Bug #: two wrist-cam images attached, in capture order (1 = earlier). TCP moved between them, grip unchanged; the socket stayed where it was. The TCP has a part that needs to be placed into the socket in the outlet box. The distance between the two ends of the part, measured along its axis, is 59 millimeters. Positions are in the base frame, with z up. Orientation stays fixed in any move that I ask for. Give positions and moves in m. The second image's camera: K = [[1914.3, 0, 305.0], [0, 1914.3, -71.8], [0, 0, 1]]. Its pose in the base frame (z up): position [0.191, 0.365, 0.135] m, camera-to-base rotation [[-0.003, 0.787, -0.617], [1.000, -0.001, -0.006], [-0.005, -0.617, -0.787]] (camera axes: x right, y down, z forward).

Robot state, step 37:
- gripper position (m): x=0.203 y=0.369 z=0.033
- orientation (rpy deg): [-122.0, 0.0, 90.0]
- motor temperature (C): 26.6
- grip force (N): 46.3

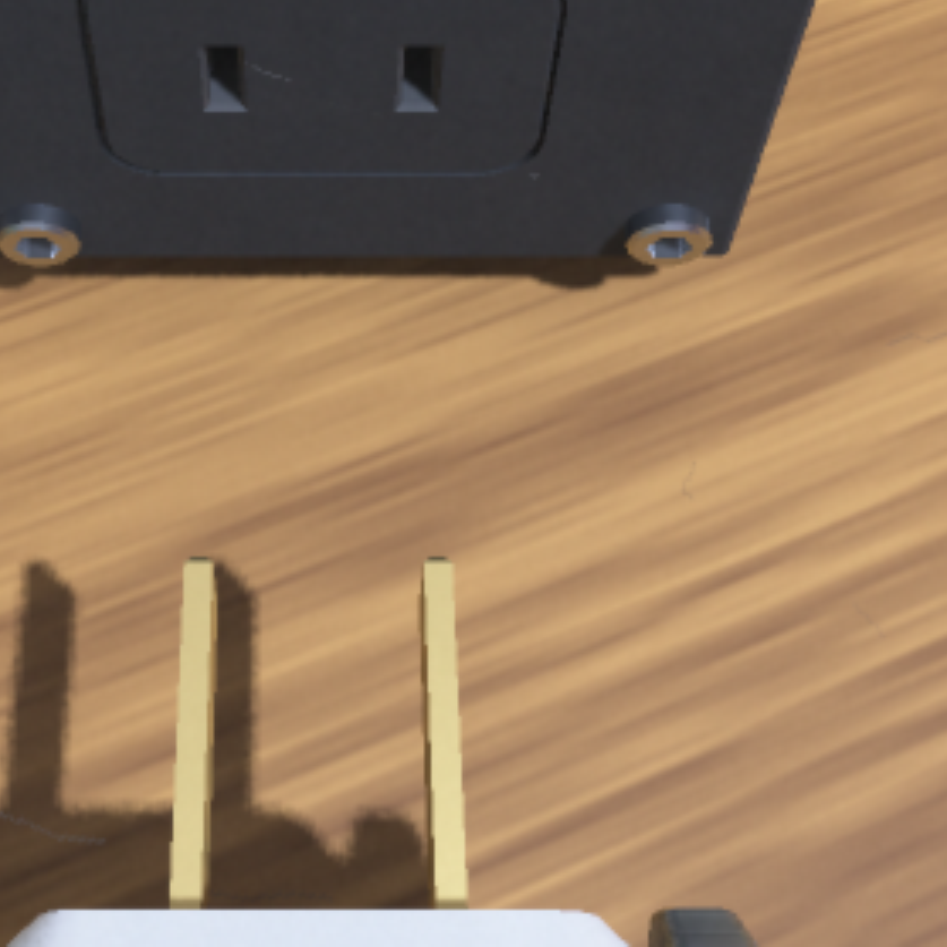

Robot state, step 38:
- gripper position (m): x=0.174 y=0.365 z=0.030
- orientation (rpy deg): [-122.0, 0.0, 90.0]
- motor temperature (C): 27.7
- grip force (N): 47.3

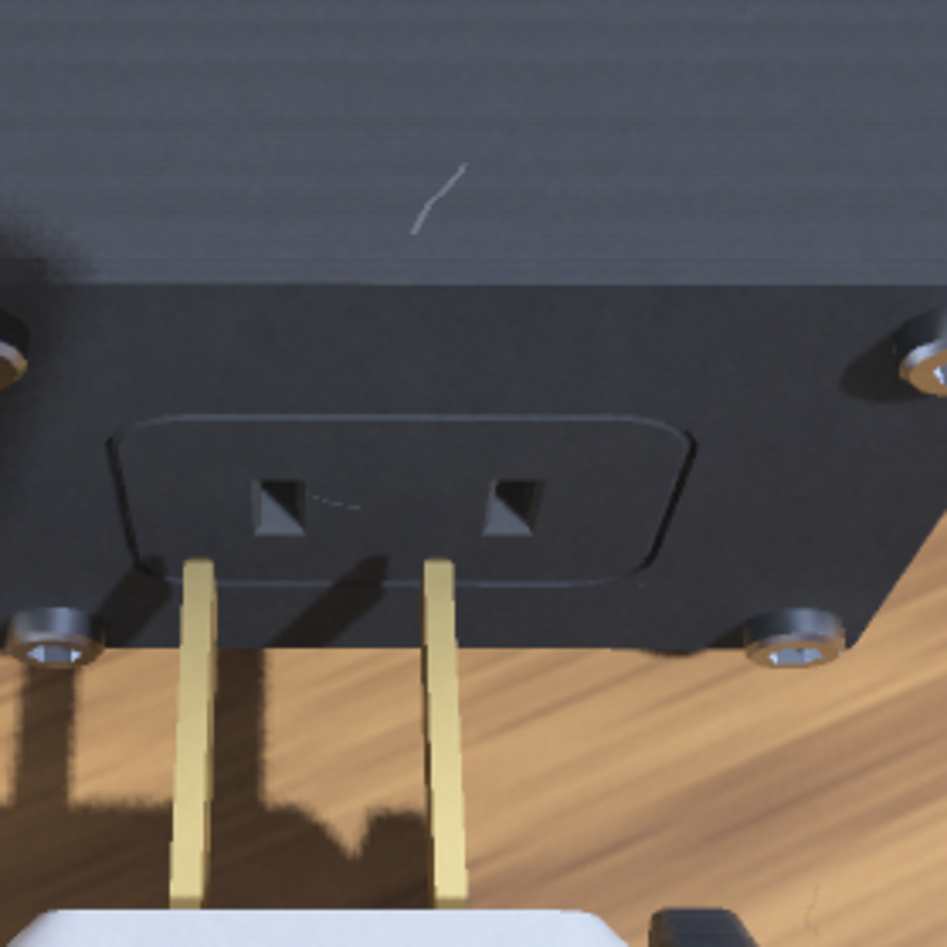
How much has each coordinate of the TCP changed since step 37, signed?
x=-0.029 y=-0.004 z=-0.003
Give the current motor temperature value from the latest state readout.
27.7 C
